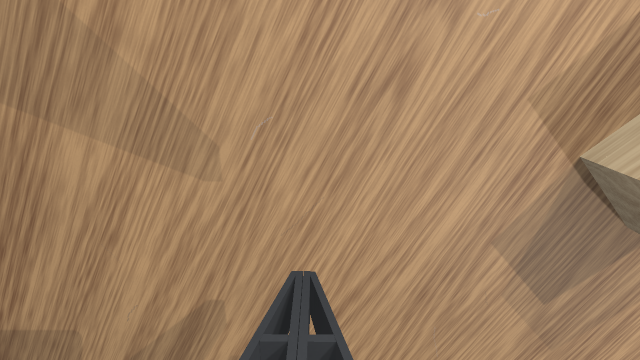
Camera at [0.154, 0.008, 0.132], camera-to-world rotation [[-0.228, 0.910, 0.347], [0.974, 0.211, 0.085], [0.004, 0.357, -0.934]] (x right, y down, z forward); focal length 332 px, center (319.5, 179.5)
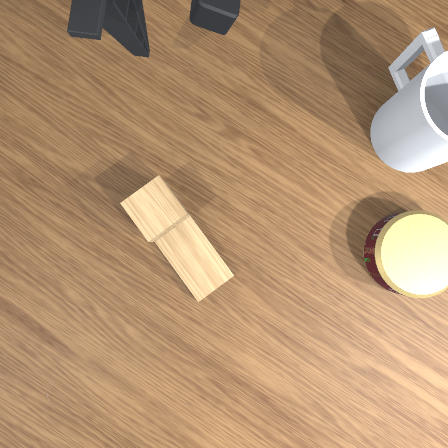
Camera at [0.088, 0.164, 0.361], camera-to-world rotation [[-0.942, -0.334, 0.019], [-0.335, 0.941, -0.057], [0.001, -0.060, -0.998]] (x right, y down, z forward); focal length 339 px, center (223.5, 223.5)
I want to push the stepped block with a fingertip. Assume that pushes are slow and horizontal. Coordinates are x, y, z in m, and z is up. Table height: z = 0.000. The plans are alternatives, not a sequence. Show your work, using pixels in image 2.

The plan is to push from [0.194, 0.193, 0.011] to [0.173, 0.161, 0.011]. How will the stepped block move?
Center of mass: [168, 224]
Path: [116, 236] to [147, 213]
Looking along the push, its line passes 0.022 m left of the center of mass.
Pushing on the left turns it clockwise.
Answer: It slides, and turns clockwise by about 20° (seen from above).

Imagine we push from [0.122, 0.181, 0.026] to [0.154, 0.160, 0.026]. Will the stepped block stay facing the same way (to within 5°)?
Center of mass: [168, 224]
Path: [185, 248] to [162, 217]
The line of the push goes through the center of mass.
That leaves almost no lever to turn it.
Answer: Yes

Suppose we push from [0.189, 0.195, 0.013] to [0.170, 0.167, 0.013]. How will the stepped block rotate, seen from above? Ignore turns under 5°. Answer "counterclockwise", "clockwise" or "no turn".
Center of mass: [168, 224]
Path: [120, 239] to [147, 219]
Looking along the push, its line passes 0.017 m left of the center of mass.
Pushing on the left turns it clockwise.
Answer: clockwise

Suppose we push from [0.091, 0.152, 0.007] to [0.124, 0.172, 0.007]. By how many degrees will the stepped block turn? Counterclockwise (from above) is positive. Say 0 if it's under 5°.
Center of mass: [168, 224]
Path: [225, 231] to [188, 239]
Looking along the push, its line passes 0.019 m left of the center of mass.
Pushing on the left turns it clockwise.
Answer: -22

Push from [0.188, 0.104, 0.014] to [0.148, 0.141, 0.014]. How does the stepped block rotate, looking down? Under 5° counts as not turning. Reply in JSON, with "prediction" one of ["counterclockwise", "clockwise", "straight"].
Center of mass: [168, 224]
Path: [151, 156] to [176, 203]
Looking along the push, its line passes 0.017 m left of the center of mass.
Pushing on the left turns it clockwise.
Answer: {"prediction": "clockwise"}

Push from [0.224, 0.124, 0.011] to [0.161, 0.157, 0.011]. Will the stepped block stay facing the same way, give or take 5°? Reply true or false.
Center of mass: [168, 224]
Path: [113, 164] to [159, 213]
The line of the push goes through the center of mass.
That leaves almost no lever to turn it.
Answer: true

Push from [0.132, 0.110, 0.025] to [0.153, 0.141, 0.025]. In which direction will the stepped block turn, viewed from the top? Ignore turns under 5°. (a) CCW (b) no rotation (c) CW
Center of mass: [168, 224]
Path: [200, 178] to [170, 200]
Looking along the push, its line passes 0.017 m right of the center of mass.
Pushing on the right turns it counterclockwise.
Answer: a

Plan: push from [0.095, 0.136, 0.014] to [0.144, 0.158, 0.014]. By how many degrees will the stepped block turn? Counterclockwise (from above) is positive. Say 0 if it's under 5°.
Center of mass: [168, 224]
Path: [225, 216] to [174, 219]
Looking along the push, its line passes 0.004 m right of the center of mass.
The fingertip meets that side 36° from head-on, so it slides along it, and the force ends up right of the center of mass.
That turns it counterclockwise.
Answer: 13
